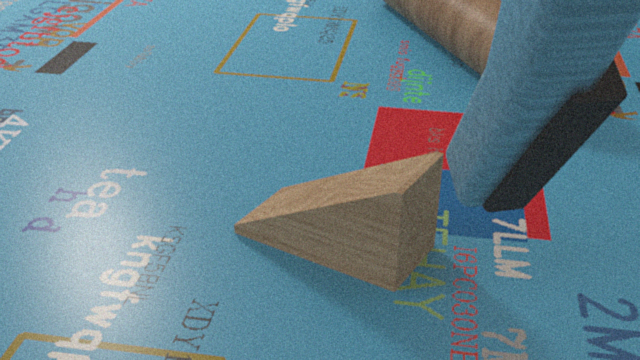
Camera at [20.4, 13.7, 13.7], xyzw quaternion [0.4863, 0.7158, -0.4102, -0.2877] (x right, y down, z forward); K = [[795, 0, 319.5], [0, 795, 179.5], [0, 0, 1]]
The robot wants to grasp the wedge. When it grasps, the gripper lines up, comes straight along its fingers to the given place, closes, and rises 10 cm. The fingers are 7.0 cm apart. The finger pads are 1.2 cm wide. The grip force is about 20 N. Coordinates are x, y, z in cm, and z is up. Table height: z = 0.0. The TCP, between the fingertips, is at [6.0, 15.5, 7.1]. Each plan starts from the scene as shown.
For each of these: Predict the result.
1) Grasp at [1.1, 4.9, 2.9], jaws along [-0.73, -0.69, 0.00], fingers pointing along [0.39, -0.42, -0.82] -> The fingers miss it, and close on air.
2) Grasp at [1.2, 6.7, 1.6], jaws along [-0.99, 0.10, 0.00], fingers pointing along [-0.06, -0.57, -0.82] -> It's held firmly, and lifts cleanly.
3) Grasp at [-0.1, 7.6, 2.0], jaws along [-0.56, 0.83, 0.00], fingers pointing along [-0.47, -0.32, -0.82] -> It slips out of the fingers as they lift.
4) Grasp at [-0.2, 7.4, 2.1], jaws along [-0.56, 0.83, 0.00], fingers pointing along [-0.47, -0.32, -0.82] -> It slips out of the fingers as they lift.
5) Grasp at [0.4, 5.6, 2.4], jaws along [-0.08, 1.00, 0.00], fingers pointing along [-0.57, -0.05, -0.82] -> A finger hits the wedge on the way in.
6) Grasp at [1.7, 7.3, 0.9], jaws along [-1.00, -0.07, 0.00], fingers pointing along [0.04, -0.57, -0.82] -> It's held firmly, and lifts cleanly.
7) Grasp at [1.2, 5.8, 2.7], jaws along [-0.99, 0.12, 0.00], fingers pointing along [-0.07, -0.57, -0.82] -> The fingers miss it, and close on air.
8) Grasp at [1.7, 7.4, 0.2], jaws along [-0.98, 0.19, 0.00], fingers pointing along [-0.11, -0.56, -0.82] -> A finger hits the table on the way in.
